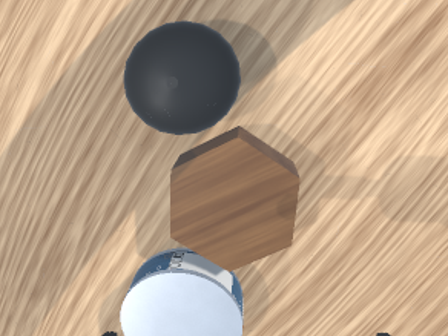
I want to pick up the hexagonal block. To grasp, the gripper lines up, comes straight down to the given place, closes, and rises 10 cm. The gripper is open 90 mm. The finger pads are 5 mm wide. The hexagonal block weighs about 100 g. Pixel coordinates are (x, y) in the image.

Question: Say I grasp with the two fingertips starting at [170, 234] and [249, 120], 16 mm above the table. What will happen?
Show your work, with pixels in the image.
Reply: Way in: clear.
The fingers overlap it by 20 mm from their tips.
Width at the pads: 72 mm
Once gripped, the pads press on it head-on.
Weight: about 100 g
Center of mass: [234, 198], 20 mm horizontally from the middle of where it's gripped
The pads can hold that.
Answer: It's held firmly, and lifts cleanly.
